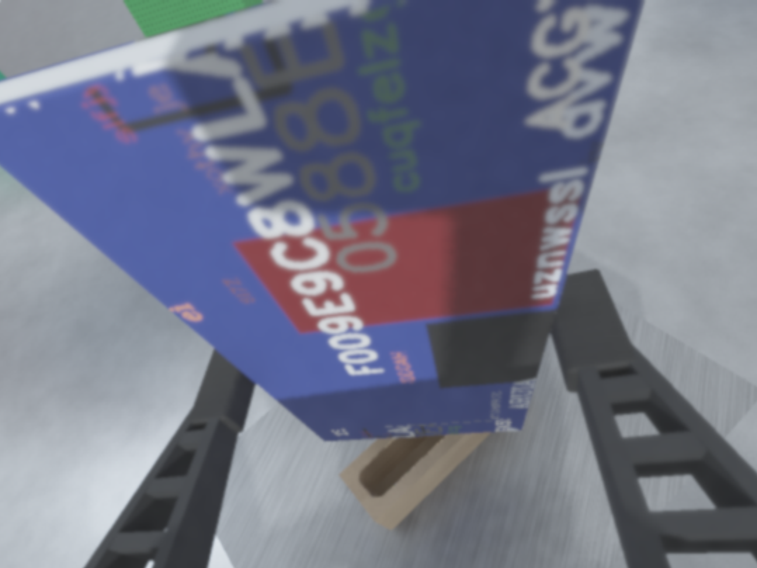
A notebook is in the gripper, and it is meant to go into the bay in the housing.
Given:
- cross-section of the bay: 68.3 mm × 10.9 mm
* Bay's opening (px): x=440, y=417
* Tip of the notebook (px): x=417, y=427
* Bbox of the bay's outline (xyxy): [355, 342, 522, 501]
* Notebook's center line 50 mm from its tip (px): x=388, y=358
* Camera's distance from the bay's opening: 14.6 cm
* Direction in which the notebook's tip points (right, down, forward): [0.23, 0.48, 0.85]
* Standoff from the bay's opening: 7.4 mm
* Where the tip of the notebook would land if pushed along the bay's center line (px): x=420, y=433

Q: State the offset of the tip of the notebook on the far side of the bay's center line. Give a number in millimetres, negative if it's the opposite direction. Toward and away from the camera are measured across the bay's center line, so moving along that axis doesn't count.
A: -3.4

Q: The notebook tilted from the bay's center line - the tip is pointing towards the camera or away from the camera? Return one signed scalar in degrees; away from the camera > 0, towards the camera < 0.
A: 0

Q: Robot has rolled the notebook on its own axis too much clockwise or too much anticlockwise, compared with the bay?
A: clockwise
